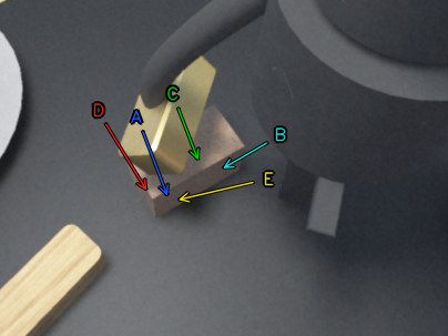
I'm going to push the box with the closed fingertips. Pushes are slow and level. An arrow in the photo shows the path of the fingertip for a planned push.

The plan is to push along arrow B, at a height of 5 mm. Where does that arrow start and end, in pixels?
From [267, 142] to [224, 167]

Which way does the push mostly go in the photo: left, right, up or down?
left

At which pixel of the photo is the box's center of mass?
[184, 161]

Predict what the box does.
It slides, and turns clockwise by about 10° (seen from above).
